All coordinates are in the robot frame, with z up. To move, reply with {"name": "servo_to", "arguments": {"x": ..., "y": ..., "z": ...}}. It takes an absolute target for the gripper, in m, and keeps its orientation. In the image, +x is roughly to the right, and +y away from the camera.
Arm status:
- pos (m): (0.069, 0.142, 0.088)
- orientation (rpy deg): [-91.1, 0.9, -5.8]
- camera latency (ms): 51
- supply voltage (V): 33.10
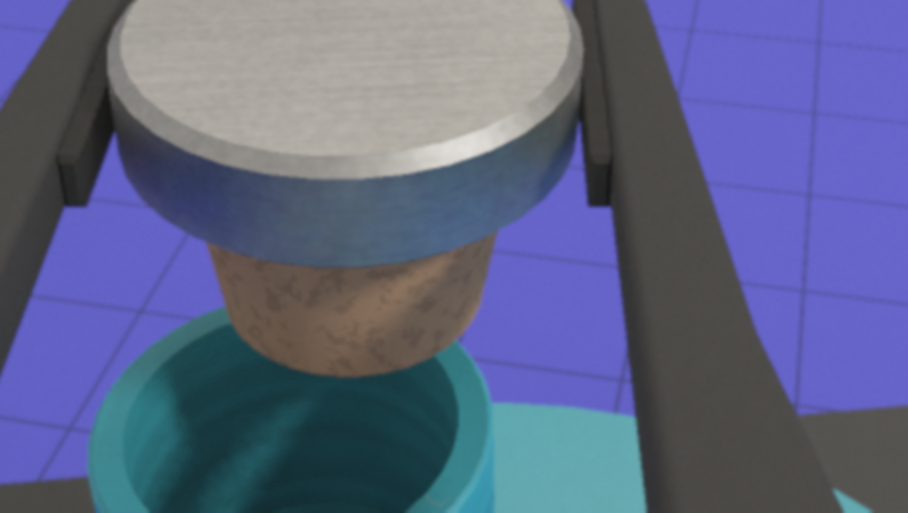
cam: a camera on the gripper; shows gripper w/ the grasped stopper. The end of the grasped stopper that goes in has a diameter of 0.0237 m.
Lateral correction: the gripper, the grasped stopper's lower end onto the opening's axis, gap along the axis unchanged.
{"name": "servo_to", "arguments": {"x": 0.064, "y": 0.132, "z": 0.088}}
